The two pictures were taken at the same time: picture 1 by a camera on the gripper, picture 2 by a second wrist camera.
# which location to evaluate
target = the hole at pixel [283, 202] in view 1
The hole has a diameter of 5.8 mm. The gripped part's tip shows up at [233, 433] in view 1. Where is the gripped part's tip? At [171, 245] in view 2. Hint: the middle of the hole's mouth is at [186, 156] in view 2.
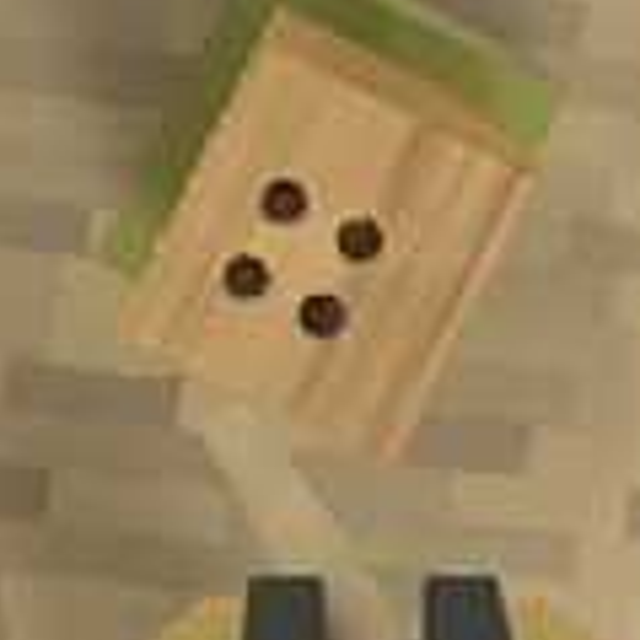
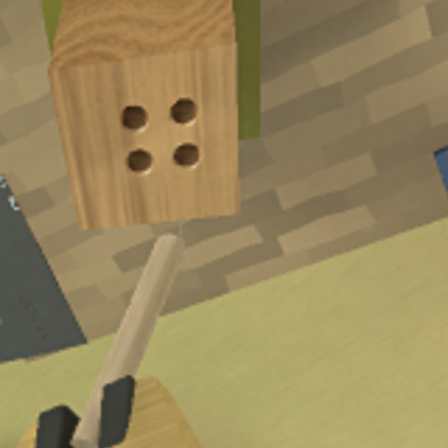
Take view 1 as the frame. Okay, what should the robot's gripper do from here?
Swing the gripped part's back end 18° left, pivoting on its leading end. Shift the gripped part 3.1 mm right and 10.9 mm up in the image. Then push it straight in.

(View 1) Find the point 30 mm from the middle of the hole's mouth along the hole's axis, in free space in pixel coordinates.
[273, 269]

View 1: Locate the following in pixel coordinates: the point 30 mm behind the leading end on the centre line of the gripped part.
[332, 585]

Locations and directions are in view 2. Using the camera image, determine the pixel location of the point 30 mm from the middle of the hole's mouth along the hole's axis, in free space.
[187, 238]

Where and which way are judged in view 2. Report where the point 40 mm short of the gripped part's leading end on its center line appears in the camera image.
[96, 427]

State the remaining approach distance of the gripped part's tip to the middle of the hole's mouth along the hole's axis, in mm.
46.7 mm

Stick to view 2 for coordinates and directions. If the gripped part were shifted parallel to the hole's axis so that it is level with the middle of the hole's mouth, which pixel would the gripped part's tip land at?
[173, 112]

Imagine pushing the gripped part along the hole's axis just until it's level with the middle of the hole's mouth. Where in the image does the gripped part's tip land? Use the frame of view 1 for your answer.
[258, 289]
